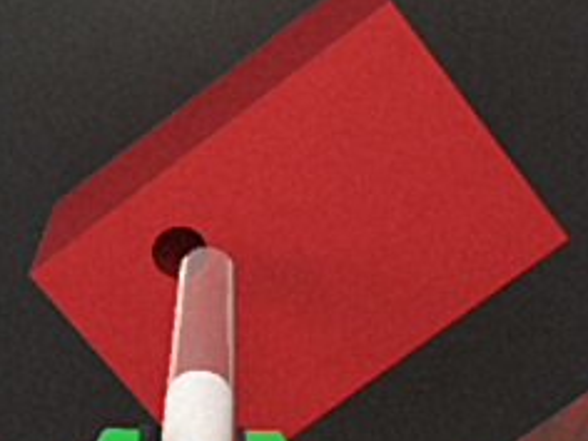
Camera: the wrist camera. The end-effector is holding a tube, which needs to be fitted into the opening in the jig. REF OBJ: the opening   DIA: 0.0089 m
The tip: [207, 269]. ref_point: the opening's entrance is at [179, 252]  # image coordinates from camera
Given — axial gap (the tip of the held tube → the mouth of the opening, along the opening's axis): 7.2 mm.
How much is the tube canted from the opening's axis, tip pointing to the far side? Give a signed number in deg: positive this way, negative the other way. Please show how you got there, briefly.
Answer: Tip at [207, 269]
30 mm back along its center line: [201, 359]
If it were straight, that would be at [207, 347]
The difference has a component of 12.7 px to the far side
At about 6.94 px/mm, that's 12.7 / 6.94 = 1.8 mm
Its back end leans asin(1.8 / 30) = 3° that way, so its tip points to the near side
Answer: -3
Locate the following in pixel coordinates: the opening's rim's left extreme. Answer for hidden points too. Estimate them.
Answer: [151, 251]
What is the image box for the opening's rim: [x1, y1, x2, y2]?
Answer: [151, 226, 207, 278]
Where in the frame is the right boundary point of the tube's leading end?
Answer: [231, 270]
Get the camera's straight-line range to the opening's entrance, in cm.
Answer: 21.6 cm
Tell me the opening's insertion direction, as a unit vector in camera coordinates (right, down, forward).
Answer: [-0.03, -0.25, 0.97]
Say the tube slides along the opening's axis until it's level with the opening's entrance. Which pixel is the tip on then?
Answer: [207, 254]
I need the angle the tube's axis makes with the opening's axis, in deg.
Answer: 4°
